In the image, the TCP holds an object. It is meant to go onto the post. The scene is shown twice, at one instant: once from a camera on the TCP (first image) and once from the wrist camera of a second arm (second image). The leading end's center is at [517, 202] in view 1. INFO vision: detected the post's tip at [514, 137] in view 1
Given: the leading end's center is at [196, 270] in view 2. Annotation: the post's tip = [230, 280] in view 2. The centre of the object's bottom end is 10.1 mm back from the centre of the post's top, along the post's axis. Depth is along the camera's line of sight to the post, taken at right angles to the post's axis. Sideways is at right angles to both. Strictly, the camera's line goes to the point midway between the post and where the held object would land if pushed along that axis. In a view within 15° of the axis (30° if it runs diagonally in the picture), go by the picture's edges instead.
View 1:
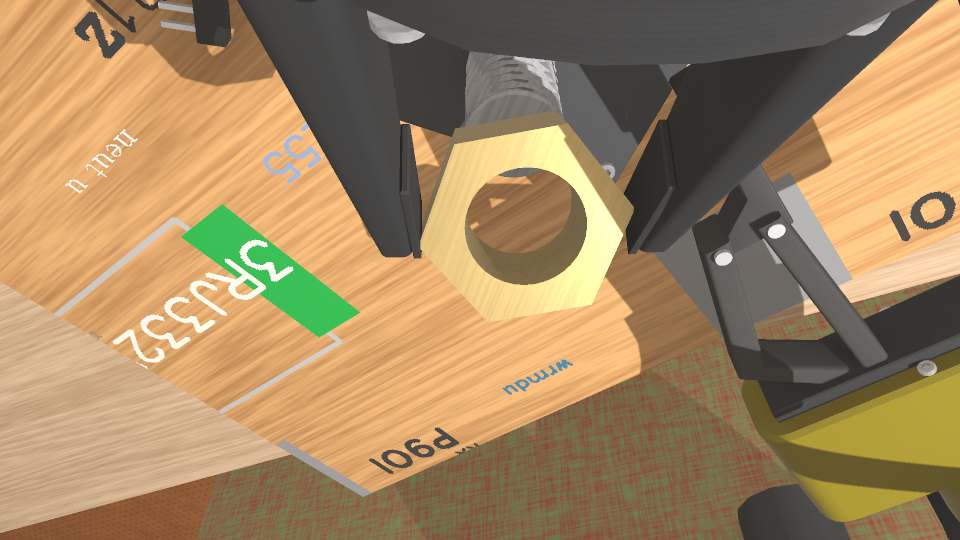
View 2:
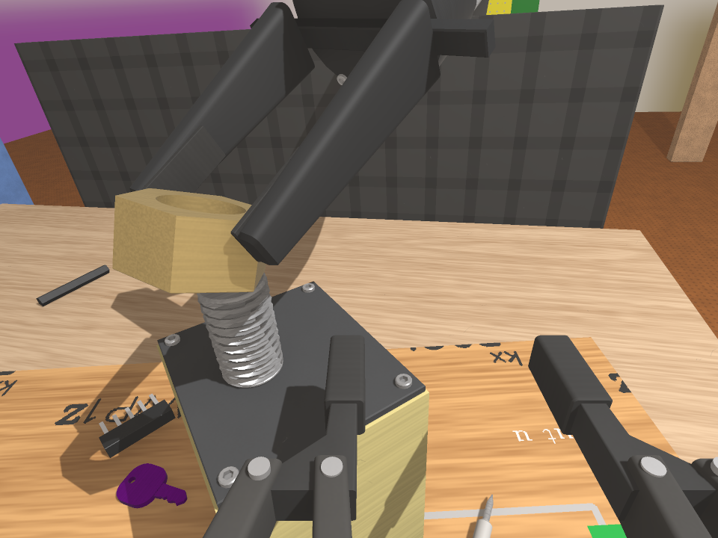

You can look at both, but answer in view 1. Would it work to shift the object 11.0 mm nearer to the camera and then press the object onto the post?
Not yet. Swing the object's tail end 3.7° to the left and 21.6° further from the camera, pivoting on its leading end. Then make that move, and guide it straight on.
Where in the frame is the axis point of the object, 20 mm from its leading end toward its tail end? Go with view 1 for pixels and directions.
[525, 227]
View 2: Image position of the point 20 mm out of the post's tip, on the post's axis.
[216, 226]
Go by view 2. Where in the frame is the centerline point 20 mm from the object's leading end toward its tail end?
[202, 205]
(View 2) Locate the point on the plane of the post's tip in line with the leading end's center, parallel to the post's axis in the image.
[204, 297]
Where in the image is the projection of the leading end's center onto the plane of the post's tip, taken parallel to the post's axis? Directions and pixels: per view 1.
[516, 177]
